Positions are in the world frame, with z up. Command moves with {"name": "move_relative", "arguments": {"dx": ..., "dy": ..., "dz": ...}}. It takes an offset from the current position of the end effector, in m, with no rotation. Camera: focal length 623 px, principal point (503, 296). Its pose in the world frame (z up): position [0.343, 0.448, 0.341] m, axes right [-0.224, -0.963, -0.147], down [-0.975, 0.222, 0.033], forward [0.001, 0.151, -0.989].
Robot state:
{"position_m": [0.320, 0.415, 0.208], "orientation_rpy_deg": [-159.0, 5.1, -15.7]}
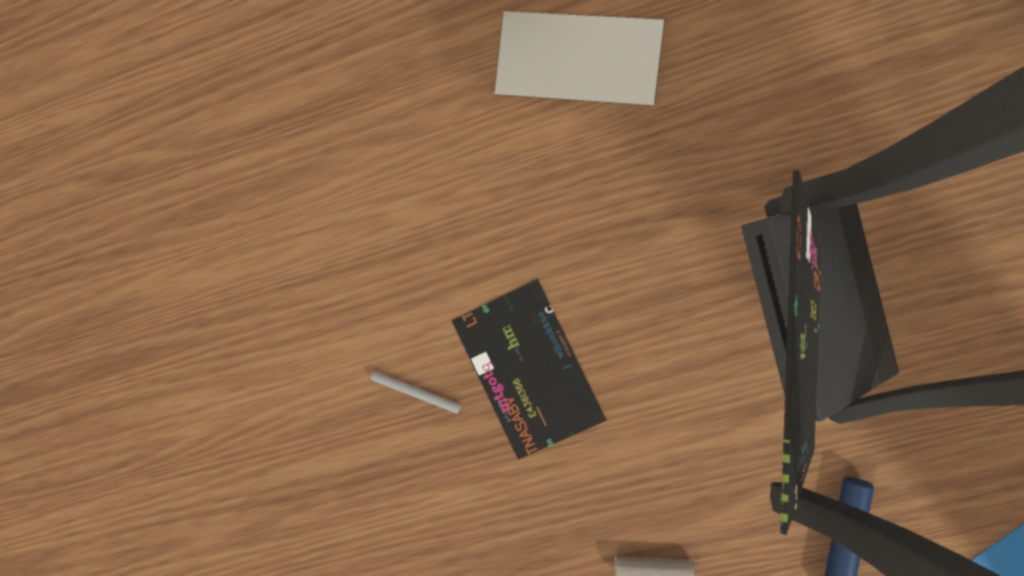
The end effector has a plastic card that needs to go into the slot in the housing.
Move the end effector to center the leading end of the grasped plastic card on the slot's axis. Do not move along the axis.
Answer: {"name": "move_relative", "arguments": {"dx": 0.005, "dy": 0.013, "dz": -0.015}}
